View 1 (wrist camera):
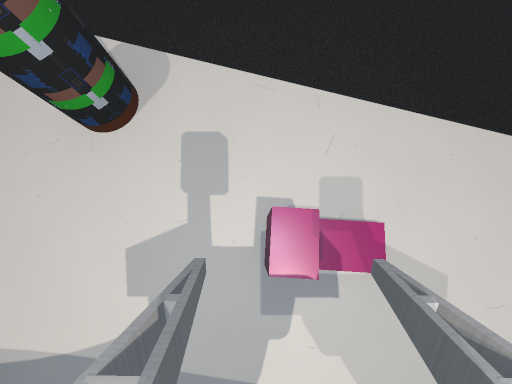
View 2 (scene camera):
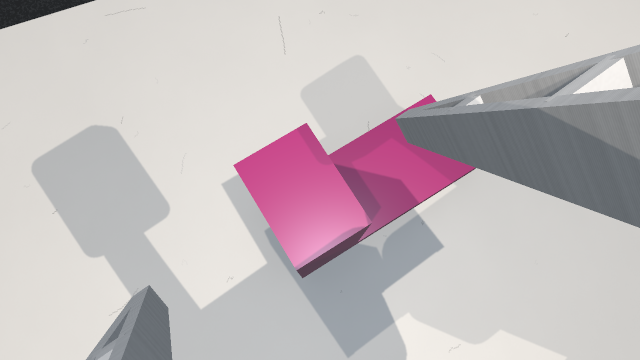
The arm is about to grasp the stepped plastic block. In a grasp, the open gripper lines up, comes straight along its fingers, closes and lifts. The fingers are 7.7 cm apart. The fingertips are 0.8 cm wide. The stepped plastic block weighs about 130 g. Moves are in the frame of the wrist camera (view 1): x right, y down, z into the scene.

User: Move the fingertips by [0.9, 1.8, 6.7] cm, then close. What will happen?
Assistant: It's held firmly, and lifts cleanly.

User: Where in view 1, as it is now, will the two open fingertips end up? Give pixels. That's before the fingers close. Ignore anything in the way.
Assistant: [237, 261] and [340, 262]

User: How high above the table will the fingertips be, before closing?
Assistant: 4.8 cm

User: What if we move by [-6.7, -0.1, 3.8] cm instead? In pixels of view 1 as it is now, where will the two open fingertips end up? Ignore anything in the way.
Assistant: [111, 244] and [235, 245]

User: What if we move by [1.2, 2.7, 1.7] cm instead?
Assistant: [234, 306] and [378, 307]

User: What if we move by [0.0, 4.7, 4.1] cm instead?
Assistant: [219, 318] and [340, 319]

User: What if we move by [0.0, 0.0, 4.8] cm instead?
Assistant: [221, 242] and [336, 243]

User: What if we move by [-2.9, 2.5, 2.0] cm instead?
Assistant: [161, 298] and [301, 299]
